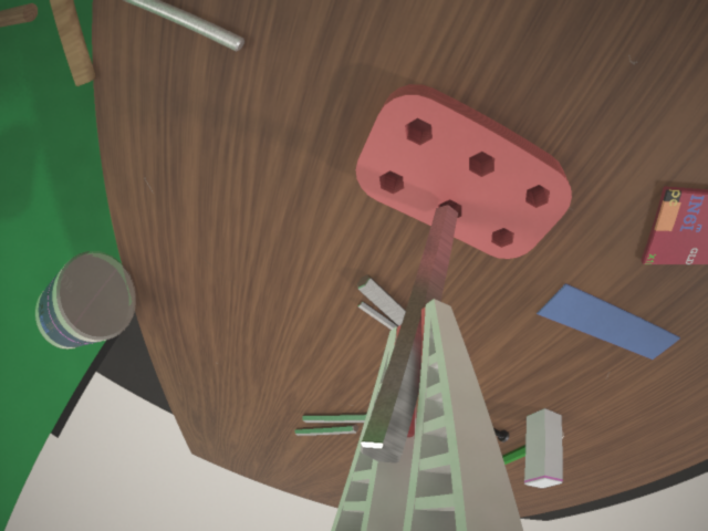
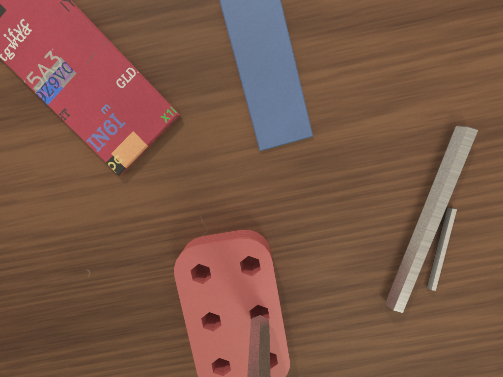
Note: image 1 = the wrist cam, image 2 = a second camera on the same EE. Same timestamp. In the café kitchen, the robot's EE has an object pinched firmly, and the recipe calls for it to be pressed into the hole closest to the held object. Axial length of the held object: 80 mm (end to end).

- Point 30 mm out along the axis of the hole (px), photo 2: (260, 373)
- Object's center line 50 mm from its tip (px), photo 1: (417, 330)
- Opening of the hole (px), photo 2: (259, 314)
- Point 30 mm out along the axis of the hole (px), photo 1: (445, 274)

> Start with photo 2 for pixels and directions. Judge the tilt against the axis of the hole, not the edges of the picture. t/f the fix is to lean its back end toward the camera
true

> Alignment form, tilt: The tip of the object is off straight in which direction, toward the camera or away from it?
The tip is off straight by 6° toward the camera.
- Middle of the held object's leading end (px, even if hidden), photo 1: (446, 215)
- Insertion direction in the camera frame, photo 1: [0.24, -0.69, 0.69]

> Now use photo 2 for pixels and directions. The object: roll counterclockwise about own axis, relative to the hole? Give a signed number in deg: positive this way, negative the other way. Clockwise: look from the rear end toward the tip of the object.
-10

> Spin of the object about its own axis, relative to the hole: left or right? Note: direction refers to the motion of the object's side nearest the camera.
Right
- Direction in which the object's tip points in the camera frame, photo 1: [0.32, -0.61, 0.73]
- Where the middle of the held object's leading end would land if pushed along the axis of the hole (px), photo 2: (259, 317)
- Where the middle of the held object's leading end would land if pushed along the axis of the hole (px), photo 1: (446, 208)
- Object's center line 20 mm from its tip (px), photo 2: (259, 366)
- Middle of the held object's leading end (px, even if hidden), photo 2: (260, 322)
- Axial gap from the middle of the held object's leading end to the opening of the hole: 4 mm
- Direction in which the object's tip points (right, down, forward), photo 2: [0.04, -0.27, 0.96]

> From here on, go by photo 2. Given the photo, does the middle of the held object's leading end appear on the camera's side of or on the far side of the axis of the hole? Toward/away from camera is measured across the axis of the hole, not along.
Far side

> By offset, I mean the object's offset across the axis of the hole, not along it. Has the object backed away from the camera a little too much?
Yes

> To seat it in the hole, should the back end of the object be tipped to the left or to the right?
right
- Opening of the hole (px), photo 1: (449, 210)

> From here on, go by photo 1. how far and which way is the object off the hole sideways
1 mm left

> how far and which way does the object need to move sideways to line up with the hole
1 mm right
